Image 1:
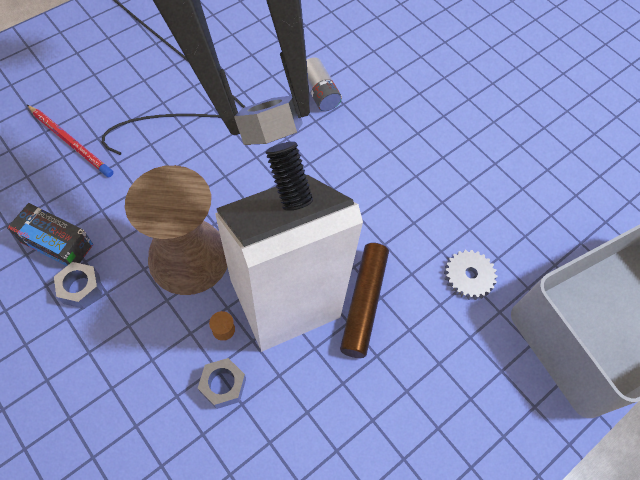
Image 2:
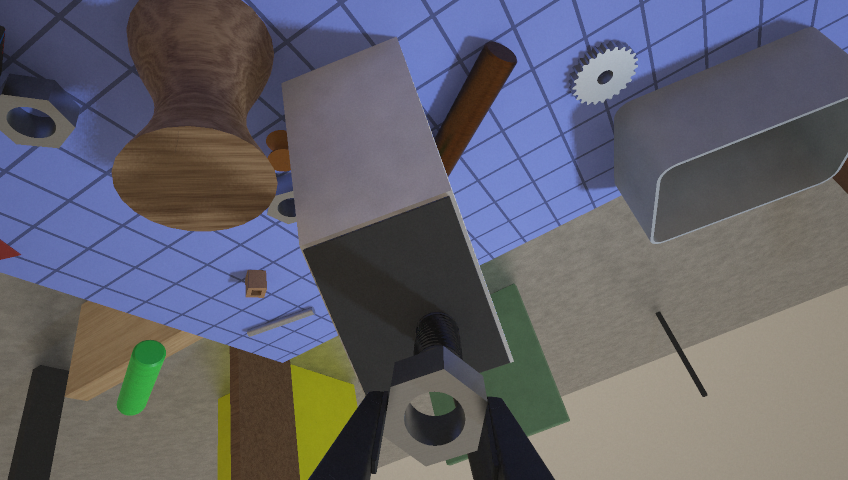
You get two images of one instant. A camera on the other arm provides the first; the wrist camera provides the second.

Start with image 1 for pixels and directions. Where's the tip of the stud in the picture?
(280, 146)
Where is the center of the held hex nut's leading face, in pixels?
(273, 134)
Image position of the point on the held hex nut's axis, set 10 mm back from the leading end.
(268, 117)
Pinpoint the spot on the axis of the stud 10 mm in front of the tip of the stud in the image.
(275, 130)
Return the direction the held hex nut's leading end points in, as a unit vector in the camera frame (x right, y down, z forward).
[0.27, 0.88, 0.40]
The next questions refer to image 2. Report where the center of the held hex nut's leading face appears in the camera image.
(434, 391)
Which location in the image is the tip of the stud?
(438, 369)
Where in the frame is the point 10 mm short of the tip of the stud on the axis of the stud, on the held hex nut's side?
(438, 382)
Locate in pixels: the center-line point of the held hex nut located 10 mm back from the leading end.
(434, 407)
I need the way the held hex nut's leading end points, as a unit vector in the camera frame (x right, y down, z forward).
[0.02, -0.24, 0.97]
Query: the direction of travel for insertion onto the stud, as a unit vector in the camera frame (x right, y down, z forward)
[0.02, -0.21, 0.98]
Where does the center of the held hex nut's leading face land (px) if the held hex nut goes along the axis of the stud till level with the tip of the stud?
(434, 379)
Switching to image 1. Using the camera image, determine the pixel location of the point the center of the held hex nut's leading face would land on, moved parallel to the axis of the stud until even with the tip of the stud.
(278, 148)
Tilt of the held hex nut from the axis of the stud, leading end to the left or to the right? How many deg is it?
1° right
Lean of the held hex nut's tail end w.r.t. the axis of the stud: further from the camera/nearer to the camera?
nearer
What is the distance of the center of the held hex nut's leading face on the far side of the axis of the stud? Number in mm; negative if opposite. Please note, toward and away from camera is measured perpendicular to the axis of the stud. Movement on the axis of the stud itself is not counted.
-3.9
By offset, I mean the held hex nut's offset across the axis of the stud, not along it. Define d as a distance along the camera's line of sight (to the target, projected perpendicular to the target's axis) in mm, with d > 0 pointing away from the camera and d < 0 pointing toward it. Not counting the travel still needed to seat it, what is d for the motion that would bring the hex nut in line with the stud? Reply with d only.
3.9
